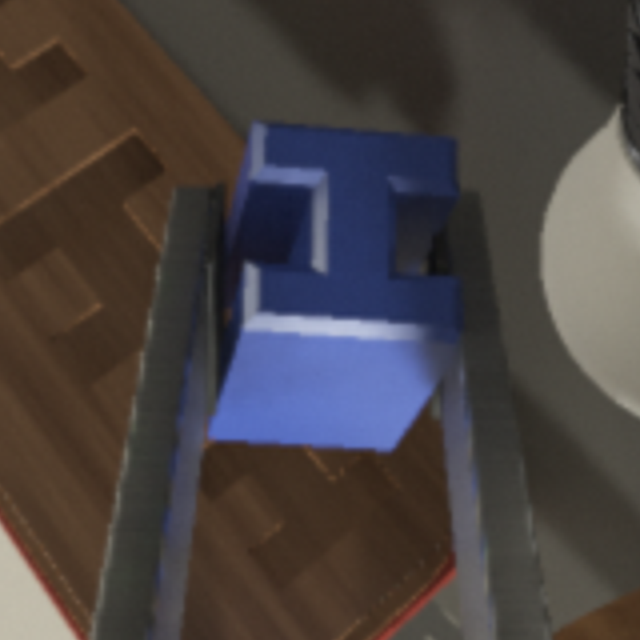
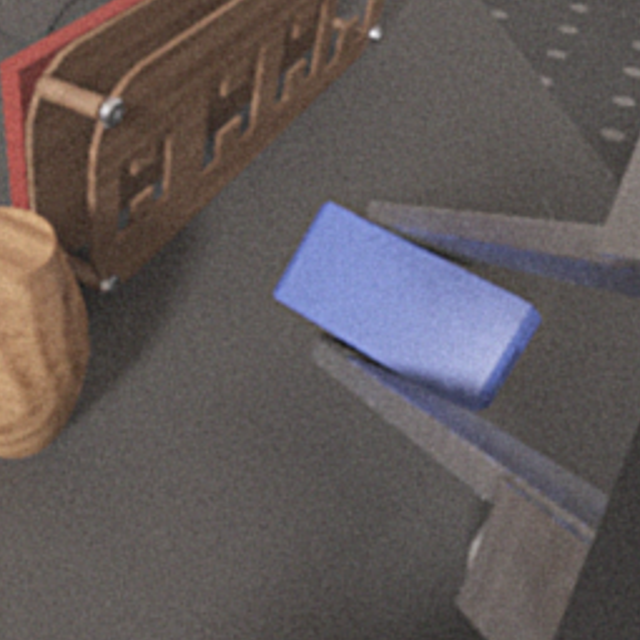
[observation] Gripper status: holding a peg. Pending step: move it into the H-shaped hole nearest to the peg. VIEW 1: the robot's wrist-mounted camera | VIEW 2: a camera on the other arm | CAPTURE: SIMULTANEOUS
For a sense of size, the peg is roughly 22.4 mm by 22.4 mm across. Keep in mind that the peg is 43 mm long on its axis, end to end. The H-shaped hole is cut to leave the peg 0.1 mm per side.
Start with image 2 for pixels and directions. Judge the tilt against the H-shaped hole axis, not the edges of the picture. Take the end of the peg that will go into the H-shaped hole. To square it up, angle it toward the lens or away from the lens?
Toward the lens
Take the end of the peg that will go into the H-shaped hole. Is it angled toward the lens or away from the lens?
Away from the lens
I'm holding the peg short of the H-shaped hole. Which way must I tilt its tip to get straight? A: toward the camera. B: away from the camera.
A
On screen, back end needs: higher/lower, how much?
Higher, 6°
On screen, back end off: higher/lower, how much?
Lower, 6°
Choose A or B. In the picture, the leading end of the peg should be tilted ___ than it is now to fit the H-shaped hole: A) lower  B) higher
A
